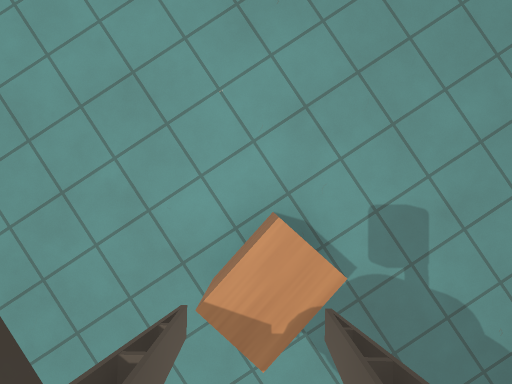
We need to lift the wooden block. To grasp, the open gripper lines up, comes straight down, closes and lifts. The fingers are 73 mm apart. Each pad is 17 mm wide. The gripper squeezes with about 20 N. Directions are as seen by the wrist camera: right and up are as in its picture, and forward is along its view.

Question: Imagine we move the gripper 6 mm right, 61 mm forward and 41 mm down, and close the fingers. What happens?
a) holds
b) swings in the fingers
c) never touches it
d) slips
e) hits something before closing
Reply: d

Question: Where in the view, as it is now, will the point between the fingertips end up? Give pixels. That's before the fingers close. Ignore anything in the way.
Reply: [264, 342]

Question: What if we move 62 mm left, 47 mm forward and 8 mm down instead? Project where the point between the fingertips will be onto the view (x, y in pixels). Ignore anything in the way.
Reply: [165, 304]

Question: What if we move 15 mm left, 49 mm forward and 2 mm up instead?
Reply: [234, 288]
